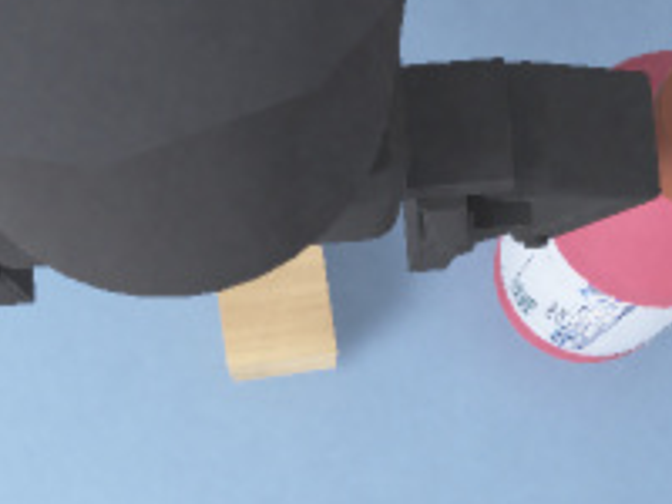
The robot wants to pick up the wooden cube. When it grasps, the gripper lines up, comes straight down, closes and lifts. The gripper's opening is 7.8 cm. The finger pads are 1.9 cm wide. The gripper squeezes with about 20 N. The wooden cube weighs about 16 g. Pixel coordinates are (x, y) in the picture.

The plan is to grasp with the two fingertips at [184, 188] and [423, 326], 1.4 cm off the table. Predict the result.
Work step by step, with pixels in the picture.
Way in: clear.
The fingers overlap it by 1.6 cm from their tips.
They meet a corner or a slope.
That's too steep for friction to hold.
Answer: It slips out as the fingers close.
